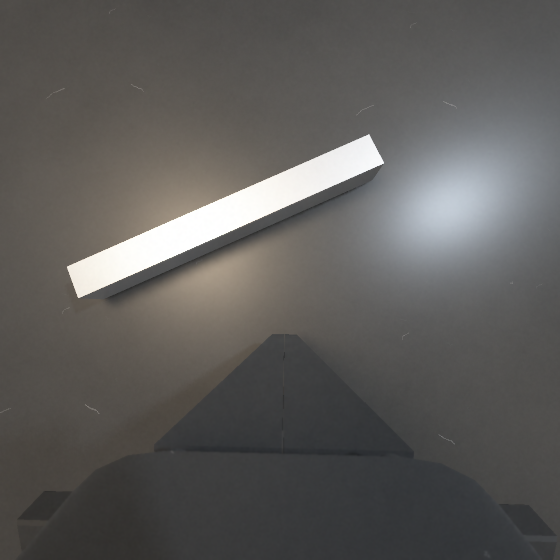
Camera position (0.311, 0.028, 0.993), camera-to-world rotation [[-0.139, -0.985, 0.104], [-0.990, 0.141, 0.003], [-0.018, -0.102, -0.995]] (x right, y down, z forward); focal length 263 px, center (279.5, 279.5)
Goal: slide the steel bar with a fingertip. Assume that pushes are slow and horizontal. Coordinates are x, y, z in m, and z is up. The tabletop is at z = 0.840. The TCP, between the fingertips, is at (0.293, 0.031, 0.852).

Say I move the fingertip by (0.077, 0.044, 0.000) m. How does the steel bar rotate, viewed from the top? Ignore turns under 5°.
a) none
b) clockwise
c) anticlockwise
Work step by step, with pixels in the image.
The push goes from (284, 341) to (185, 212).
In the image, it goes mostly up.
The center of mass is at (230, 220).
The push's line passes left of the center of mass.
Pushing up, left of the center of mass, turns it clockwise.
Answer: b

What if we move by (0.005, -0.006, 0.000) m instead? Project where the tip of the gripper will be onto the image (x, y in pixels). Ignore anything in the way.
(294, 331)
